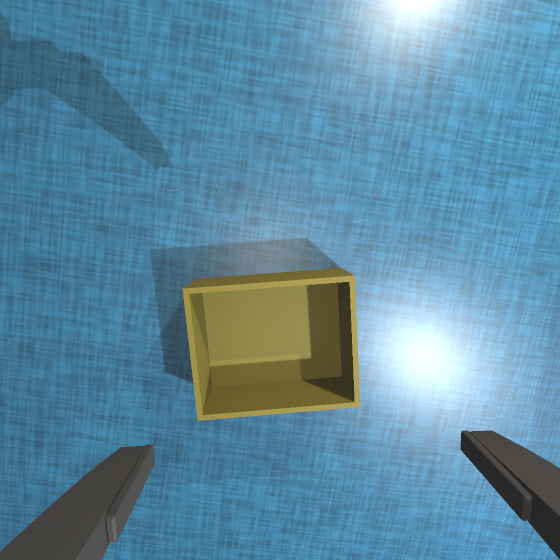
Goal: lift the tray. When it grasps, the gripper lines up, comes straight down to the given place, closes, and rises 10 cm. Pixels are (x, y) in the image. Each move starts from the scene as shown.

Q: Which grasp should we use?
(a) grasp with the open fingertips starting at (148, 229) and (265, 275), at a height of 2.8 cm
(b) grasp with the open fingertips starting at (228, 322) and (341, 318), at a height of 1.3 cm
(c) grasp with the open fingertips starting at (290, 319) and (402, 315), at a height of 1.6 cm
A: (c)
